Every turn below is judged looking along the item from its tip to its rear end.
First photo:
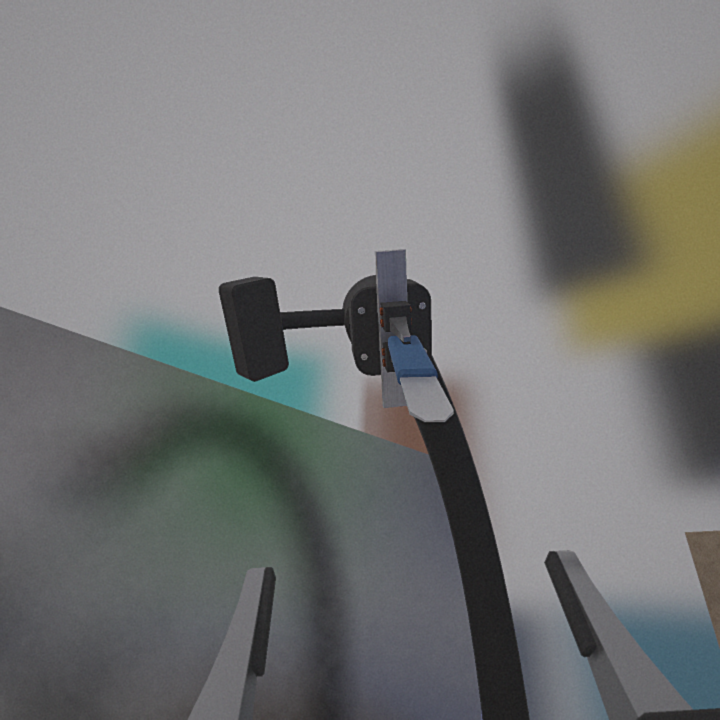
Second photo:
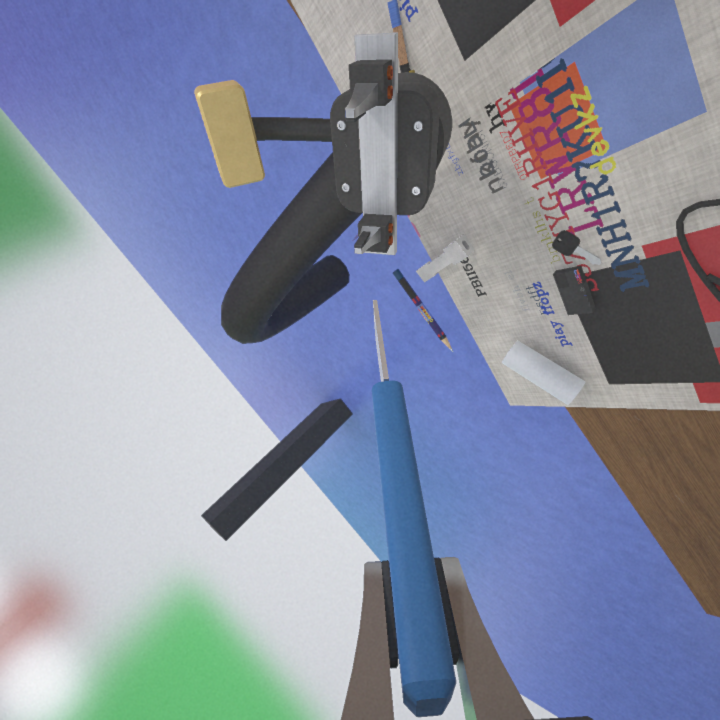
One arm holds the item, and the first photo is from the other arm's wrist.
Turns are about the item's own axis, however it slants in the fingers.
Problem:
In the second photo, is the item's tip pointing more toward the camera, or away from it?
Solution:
away
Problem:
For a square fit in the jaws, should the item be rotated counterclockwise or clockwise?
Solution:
counterclockwise
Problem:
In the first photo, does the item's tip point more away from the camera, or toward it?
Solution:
toward
